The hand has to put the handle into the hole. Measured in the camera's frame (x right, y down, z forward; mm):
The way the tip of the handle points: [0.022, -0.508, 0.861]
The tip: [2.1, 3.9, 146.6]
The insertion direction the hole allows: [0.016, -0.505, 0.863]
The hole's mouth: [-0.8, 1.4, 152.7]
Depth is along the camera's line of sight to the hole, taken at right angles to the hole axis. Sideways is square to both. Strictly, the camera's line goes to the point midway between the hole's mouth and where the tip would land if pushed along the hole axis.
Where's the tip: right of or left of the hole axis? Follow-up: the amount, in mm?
right, 3.0 mm
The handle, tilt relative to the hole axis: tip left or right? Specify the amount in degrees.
0°
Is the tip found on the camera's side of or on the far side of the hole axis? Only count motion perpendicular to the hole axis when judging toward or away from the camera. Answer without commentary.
camera's side
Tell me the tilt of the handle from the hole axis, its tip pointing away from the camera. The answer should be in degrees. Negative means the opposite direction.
0
